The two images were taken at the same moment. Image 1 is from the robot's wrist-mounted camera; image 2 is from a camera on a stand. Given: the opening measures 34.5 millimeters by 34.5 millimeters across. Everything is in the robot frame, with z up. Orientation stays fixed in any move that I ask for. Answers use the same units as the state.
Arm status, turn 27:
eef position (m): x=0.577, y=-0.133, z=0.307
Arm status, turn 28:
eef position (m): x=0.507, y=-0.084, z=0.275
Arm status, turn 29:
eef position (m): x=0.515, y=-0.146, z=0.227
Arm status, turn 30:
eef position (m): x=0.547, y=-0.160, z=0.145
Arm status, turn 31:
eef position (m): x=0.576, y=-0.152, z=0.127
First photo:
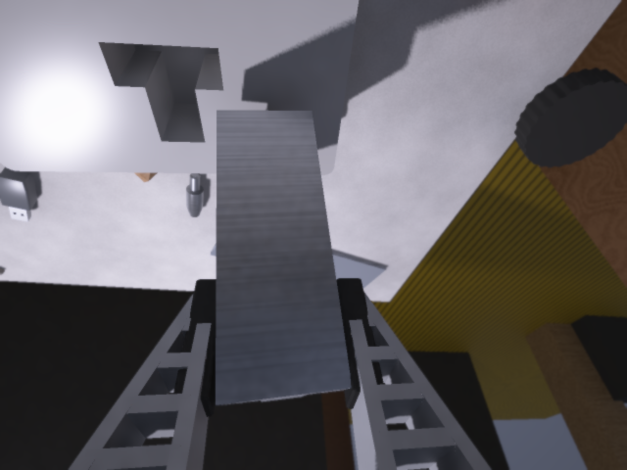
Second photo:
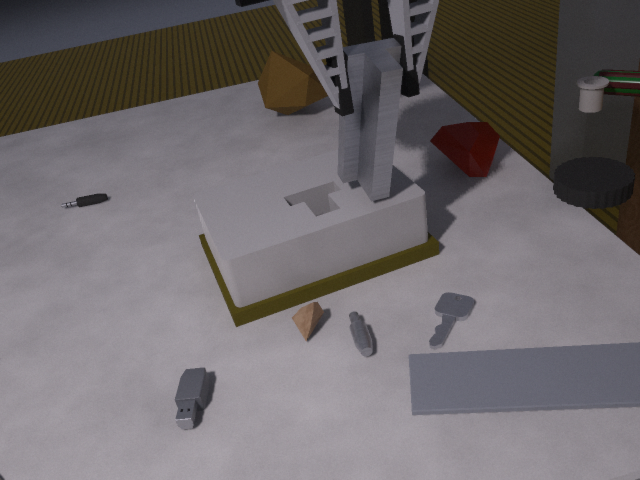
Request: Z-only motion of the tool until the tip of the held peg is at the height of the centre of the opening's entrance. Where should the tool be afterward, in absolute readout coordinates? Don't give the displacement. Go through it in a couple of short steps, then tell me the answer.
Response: Now at x=0.576, y=-0.152, z=0.127
Move by x=0.000, y=0.000, z=-0.007
x: 0.576 + 0.000 = 0.576
y: -0.152 + 0.000 = -0.152
z: 0.127 - 0.007 = 0.120
So: x=0.576, y=-0.152, z=0.120

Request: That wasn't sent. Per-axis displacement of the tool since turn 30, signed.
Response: x=0.029, y=0.008, z=-0.018
